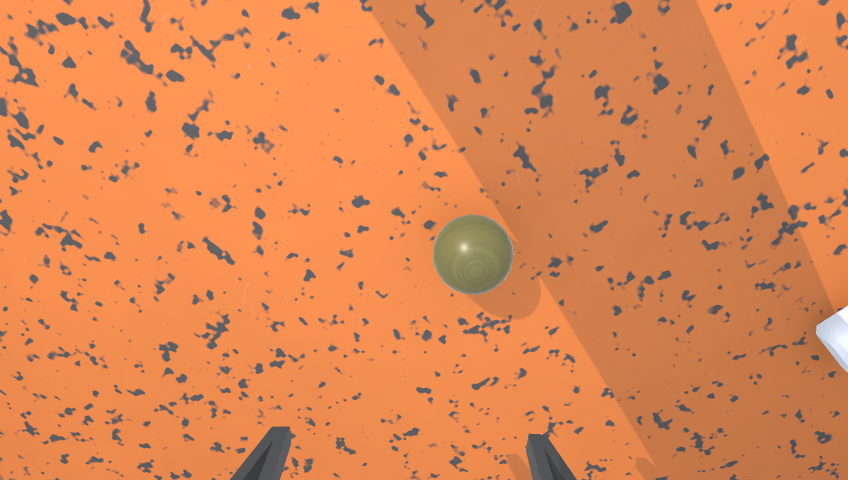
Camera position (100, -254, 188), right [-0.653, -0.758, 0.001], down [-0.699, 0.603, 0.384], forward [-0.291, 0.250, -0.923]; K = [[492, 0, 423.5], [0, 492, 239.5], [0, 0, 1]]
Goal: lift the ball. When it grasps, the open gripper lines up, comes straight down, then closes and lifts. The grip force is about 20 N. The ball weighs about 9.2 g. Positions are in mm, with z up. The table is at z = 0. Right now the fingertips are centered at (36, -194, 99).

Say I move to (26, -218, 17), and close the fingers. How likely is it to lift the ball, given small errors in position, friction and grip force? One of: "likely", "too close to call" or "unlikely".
likely

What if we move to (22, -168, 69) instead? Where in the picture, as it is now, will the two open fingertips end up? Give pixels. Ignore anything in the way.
(288, 430) and (466, 435)

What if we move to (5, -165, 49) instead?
(330, 420) and (484, 425)

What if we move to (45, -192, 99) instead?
(254, 416) and (495, 423)
